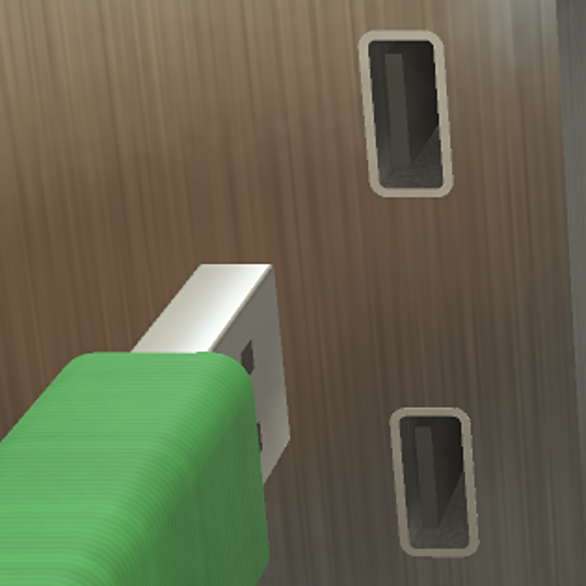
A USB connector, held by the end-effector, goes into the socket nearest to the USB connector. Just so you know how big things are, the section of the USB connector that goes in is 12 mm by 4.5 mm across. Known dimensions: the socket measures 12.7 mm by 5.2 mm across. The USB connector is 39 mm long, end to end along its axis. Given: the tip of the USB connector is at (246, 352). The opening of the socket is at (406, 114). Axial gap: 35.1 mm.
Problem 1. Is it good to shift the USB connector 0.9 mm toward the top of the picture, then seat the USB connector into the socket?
Yes. It's already straight, so go ahead.
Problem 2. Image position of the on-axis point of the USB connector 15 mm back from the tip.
(148, 497)
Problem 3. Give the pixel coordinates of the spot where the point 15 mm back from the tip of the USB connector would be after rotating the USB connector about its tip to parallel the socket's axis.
(142, 498)
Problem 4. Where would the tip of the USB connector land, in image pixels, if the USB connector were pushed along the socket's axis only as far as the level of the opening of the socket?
(407, 126)
